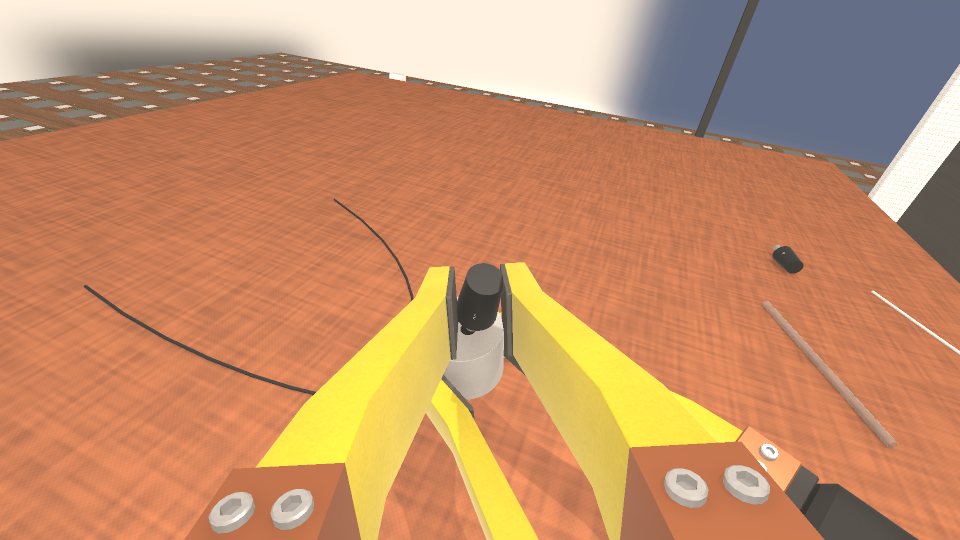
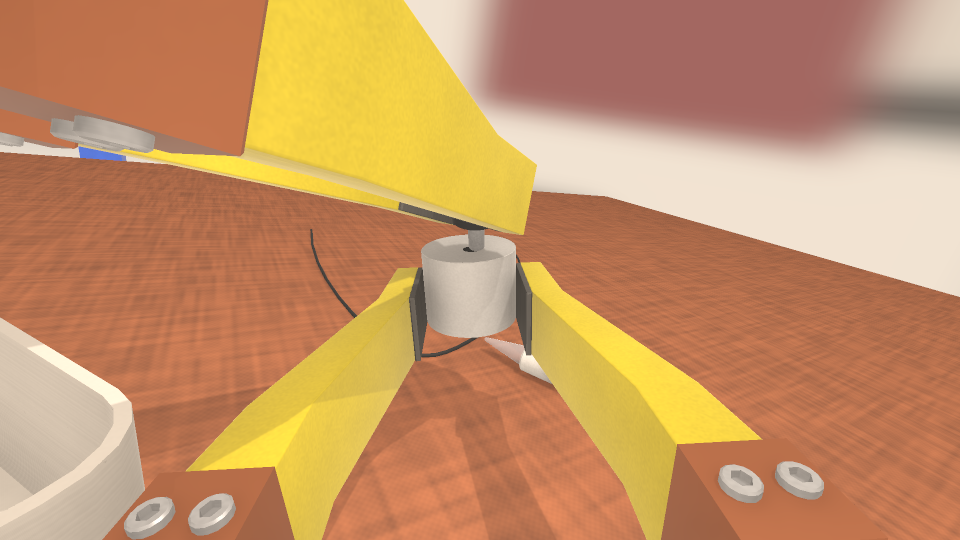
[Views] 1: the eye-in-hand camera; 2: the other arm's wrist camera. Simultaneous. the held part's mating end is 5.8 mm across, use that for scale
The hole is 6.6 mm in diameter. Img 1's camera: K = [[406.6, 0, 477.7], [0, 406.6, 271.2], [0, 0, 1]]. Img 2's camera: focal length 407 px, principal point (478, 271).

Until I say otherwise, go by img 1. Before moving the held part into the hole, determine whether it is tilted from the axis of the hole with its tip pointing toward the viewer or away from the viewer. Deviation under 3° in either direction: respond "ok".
away

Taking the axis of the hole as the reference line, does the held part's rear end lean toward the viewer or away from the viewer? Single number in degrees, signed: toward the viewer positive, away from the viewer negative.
13.1

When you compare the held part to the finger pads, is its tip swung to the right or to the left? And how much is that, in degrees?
left, 10.1°

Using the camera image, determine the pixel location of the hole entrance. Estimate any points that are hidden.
(468, 328)

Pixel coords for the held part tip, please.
(471, 325)

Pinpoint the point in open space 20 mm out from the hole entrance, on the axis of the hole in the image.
(465, 295)

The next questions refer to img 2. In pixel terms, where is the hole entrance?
(471, 249)

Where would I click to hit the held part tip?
(476, 246)

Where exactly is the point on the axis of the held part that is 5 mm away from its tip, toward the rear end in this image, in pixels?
(476, 234)

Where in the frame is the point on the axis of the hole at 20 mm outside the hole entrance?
(469, 194)

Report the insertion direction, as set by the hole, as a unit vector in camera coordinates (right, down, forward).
[0.04, 0.93, 0.35]

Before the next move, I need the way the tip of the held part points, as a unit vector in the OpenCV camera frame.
[0.02, 0.80, 0.60]

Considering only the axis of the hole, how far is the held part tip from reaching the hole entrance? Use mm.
0.9 mm

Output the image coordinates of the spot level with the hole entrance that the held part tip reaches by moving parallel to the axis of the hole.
(476, 249)

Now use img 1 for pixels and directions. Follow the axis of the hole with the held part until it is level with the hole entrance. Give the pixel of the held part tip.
(471, 327)

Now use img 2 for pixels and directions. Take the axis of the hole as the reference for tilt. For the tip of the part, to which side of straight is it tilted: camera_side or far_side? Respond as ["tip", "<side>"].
["tip", "far_side"]
